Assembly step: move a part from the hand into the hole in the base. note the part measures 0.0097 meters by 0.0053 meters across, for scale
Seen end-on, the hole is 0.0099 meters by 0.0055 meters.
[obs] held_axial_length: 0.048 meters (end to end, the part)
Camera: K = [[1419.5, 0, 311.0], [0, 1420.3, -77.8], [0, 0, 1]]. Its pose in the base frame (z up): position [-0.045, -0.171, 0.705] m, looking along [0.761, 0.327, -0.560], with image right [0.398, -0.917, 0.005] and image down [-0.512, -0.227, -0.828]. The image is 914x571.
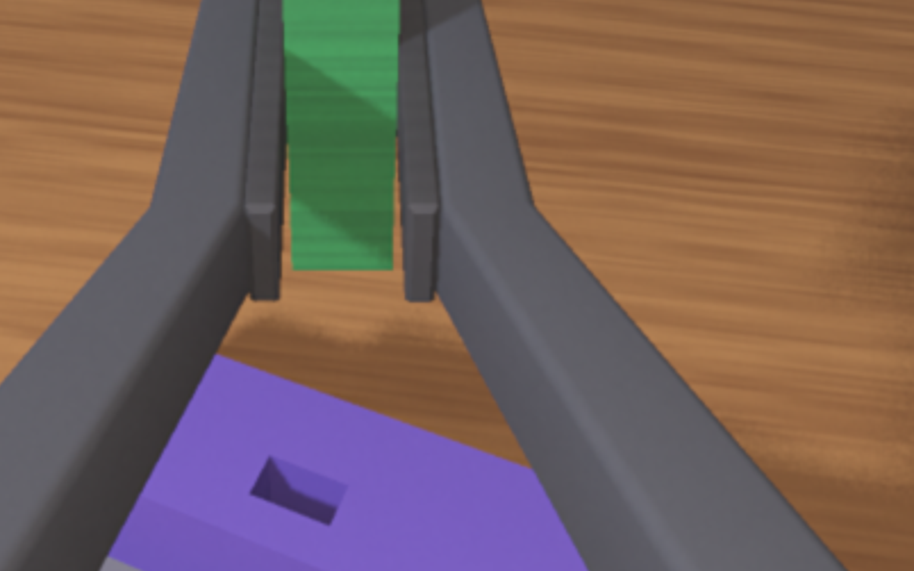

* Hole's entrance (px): (299, 489)
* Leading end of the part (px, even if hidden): (342, 254)
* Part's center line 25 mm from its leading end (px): (341, 54)
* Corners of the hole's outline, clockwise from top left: (269, 454), (348, 485), (329, 526), (248, 494)
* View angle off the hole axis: 34°
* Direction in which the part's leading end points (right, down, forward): [0.02, 0.83, 0.55]
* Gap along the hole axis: 38.8 mm
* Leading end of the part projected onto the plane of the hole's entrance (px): (336, 494)
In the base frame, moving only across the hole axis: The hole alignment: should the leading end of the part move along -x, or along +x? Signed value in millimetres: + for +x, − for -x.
-1.1
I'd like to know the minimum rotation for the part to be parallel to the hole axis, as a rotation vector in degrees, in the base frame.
[1, 0, 0]
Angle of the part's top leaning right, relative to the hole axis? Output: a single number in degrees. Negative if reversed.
-1
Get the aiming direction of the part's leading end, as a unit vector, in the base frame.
[0.00, -0.02, -1.00]
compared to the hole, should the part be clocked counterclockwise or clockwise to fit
clockwise
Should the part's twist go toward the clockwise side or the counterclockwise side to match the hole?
clockwise
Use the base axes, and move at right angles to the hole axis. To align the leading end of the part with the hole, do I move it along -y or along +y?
+y
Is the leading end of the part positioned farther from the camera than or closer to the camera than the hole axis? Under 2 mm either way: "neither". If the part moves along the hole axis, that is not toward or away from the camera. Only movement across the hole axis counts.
neither
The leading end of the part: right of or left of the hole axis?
Right
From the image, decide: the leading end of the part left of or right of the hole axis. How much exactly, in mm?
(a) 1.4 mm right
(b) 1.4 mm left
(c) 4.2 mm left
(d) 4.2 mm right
d
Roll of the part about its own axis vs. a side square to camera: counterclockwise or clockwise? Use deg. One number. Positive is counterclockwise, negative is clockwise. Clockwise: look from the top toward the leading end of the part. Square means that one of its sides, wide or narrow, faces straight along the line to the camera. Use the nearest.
0
